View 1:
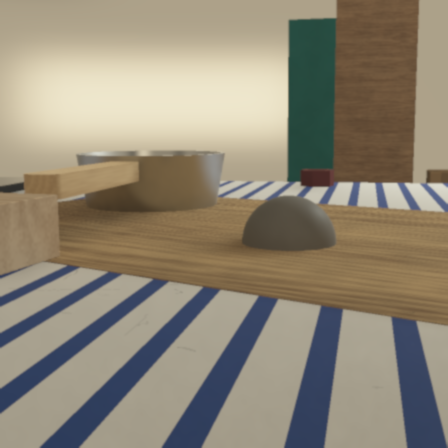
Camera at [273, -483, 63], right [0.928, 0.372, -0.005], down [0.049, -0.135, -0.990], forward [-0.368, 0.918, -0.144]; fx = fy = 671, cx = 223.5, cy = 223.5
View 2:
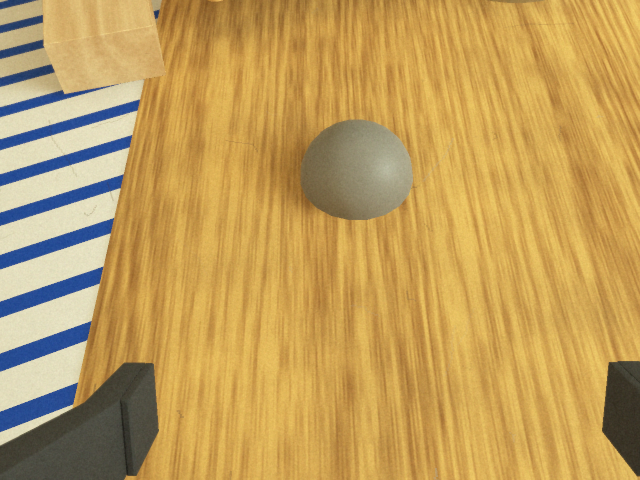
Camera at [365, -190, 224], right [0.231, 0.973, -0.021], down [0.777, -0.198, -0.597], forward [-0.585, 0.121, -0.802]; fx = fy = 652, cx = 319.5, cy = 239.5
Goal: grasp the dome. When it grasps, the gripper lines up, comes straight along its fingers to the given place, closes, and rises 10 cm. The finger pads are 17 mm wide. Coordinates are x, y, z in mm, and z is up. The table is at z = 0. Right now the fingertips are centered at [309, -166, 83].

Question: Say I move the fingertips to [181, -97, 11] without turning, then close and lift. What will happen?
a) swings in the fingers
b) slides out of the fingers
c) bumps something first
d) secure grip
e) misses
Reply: c
